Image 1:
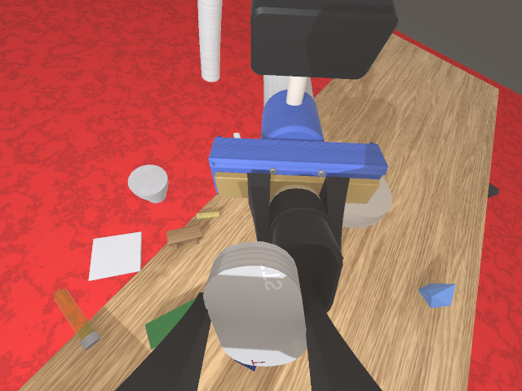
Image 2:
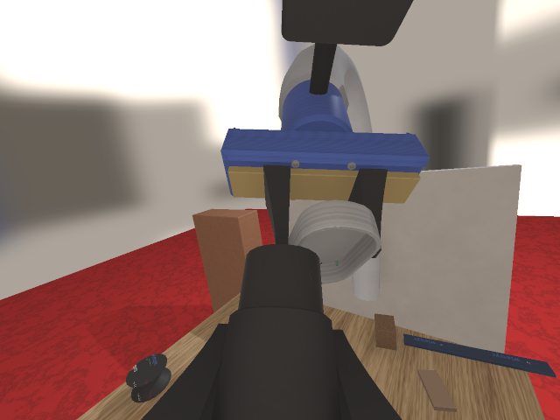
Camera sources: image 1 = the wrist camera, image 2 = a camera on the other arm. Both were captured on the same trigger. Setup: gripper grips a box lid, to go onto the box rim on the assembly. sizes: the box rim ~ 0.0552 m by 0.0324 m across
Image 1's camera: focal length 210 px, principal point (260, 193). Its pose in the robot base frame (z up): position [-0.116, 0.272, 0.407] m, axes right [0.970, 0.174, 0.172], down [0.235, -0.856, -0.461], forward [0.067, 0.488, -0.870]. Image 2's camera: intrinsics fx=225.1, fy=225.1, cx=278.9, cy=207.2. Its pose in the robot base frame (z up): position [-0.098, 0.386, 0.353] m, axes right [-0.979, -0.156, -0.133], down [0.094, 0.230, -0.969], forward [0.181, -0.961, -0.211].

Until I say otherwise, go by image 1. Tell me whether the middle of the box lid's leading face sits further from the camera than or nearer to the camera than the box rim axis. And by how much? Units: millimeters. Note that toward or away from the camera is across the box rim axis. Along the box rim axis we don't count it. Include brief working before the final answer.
Image 1: leading end at (259, 294), box rim at (305, 283)
Image 2: leading end at (327, 261), box rim at (282, 273)
Let g be the gap along the axis, d the offset away from image 1's camera, and s the offset to the right in image 1
s ≈ -22.2 mm
In image 1 it looks 1.7 mm out along the axis: 0.74 g + 0.67 d + 0.09 s = 1.7
In image 2 it looks 7.1 mm out along the axis: 0.92 g - 0.4 d + 0.05 s = 7.1
Solving: g = 7.7 mm, d = -2.9 mm
Final answer: nearer, 2.9 mm

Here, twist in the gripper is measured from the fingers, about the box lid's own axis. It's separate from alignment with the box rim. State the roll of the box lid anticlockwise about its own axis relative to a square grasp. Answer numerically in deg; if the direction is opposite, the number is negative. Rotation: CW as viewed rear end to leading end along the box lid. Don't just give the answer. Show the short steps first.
Across its leading end, its midline runs from (220, 297) to (300, 290)
Square in the fingers, that would run from (219, 291) to (299, 296)
So it's rolled about 12° anticlockwise
Final answer: 12

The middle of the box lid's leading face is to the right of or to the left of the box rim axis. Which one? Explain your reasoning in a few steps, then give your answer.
Leading end at (259, 294), box rim at (305, 283)
Gap along the axis ≈ 7.7 mm
Pushed straight on, it lands at (260, 281)
Its miss has a component of 44.5 px to the left
Scale that way ≈ 2.01 px/mm
Offset = 44.5 / 2.01 = 22.1 mm
Final answer: left

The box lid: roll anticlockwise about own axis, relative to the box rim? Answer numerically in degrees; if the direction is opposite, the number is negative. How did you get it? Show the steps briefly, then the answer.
Across its leading end, its midline runs from (220, 297) to (300, 290)
Matched to the box rim, that would run from (219, 291) to (299, 296)
So it's rolled about 12° anticlockwise
Final answer: 12
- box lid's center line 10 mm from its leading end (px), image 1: (258, 314)
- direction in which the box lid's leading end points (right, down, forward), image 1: [0.04, -0.41, 0.91]
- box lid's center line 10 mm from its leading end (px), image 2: (325, 243)
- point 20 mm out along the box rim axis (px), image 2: (283, 238)
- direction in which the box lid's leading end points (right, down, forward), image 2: [-0.05, 0.77, -0.64]
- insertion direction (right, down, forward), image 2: [-0.05, 0.77, -0.64]
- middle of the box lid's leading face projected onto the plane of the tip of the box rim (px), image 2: (328, 275)
